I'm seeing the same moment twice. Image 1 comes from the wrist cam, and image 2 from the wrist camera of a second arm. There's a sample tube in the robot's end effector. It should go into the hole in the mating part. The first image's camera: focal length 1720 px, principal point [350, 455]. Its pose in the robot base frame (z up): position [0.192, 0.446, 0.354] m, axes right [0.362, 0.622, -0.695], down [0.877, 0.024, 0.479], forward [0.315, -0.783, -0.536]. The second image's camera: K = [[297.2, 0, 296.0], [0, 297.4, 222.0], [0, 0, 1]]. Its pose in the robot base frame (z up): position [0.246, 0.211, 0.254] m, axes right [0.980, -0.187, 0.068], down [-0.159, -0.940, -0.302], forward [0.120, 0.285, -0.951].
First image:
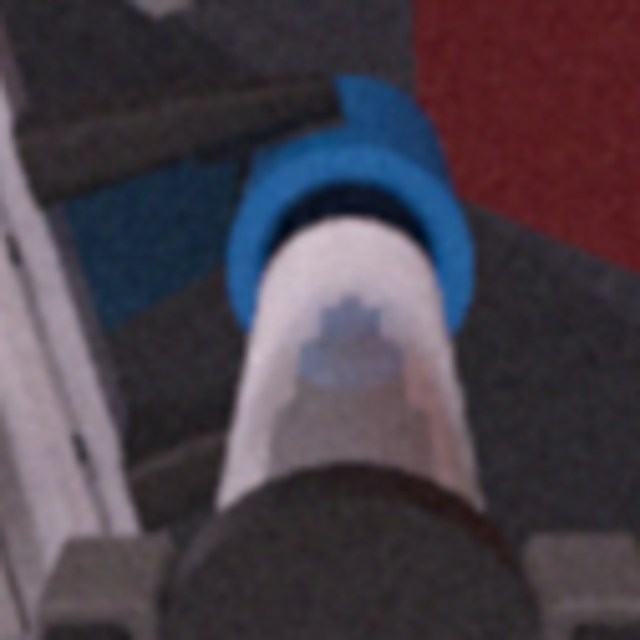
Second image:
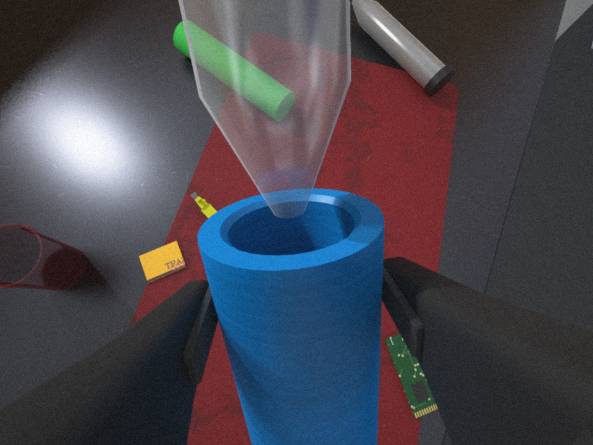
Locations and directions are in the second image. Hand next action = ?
It's lined up and straight, so push it straight in.
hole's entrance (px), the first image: [350, 270]
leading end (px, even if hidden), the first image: [350, 272]
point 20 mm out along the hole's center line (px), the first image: [350, 302]
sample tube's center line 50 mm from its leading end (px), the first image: [350, 364]
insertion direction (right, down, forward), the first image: [0.00, -0.34, 0.94]
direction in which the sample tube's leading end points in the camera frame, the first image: [0.00, -0.34, 0.94]
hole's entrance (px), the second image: [290, 218]
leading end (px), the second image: [289, 211]
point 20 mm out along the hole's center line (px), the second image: [279, 121]
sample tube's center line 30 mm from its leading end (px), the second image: [271, 50]
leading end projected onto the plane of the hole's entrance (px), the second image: [290, 218]
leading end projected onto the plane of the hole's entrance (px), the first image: [350, 270]
